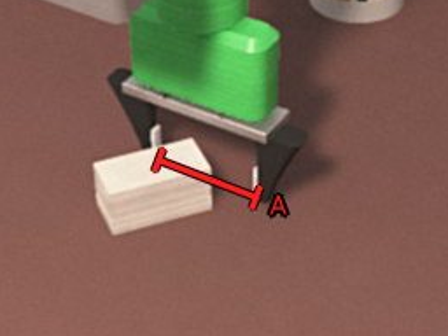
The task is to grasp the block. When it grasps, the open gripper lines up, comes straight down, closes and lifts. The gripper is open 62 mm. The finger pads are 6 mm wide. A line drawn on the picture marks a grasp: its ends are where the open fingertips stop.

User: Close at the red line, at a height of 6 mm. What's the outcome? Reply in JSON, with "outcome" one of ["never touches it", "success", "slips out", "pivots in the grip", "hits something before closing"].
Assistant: {"outcome": "slips out"}
